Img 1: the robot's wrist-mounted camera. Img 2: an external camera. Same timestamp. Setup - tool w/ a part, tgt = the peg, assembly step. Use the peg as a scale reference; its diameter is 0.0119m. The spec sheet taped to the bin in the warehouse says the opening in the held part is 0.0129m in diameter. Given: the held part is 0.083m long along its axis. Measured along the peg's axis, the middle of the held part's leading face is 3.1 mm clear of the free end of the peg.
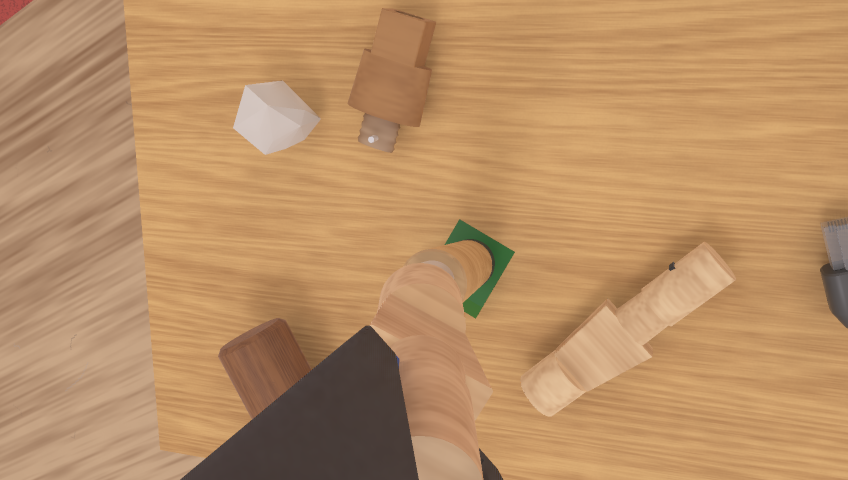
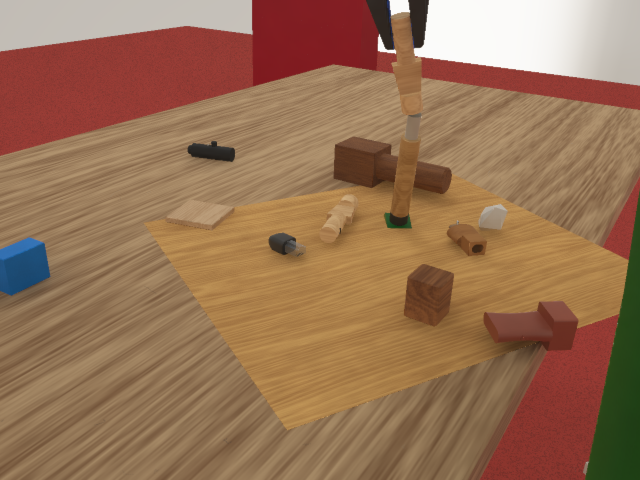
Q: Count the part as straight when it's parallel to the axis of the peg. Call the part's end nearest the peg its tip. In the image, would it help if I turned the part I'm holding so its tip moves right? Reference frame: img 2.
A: No
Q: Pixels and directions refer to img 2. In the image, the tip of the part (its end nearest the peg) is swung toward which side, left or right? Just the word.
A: right
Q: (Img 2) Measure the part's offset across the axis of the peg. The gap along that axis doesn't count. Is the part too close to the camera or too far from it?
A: Too far
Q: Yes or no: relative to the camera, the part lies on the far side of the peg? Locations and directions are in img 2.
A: Yes
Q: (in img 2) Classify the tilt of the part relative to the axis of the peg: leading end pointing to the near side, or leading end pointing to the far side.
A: near side
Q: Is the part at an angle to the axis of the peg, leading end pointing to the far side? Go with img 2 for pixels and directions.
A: no
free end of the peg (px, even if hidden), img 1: (417,291)
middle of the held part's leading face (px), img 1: (420,302)
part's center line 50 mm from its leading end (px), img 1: (420,391)
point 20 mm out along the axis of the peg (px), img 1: (401,300)
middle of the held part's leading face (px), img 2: (412,110)
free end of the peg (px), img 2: (414,114)
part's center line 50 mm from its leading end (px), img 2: (405,54)
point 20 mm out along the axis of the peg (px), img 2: (417,93)
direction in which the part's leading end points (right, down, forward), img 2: [0.20, 0.79, 0.58]
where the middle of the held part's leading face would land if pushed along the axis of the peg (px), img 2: (412,113)
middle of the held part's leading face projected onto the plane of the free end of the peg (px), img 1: (422,301)
